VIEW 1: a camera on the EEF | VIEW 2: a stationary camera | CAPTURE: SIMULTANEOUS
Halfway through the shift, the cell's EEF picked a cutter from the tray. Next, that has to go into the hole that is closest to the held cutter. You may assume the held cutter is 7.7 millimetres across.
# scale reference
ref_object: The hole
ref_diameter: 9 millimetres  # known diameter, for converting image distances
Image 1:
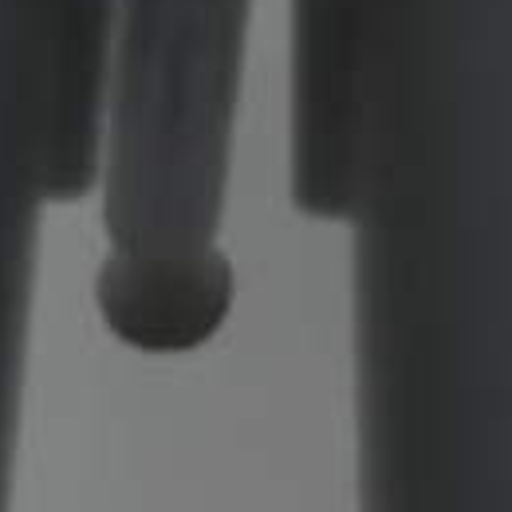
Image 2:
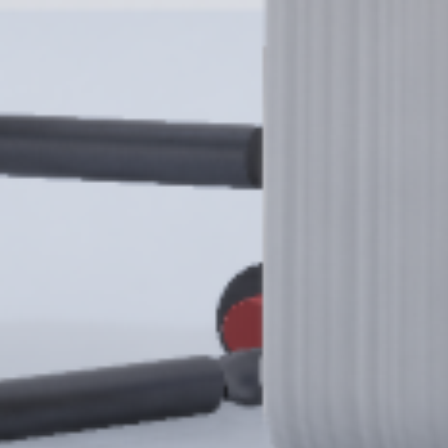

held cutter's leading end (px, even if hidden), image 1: (161, 213)
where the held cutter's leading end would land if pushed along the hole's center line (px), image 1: (166, 260)
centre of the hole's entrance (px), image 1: (165, 285)

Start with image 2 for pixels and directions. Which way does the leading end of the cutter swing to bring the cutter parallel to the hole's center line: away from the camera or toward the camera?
away

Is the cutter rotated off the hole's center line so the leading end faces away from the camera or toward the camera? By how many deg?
toward, 5 degrees
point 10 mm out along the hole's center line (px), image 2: (249, 142)
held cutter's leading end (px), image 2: (266, 157)
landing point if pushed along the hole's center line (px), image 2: (326, 159)
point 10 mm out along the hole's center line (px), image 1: (158, 224)
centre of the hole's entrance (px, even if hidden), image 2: (326, 145)
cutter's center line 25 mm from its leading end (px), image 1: (178, 38)
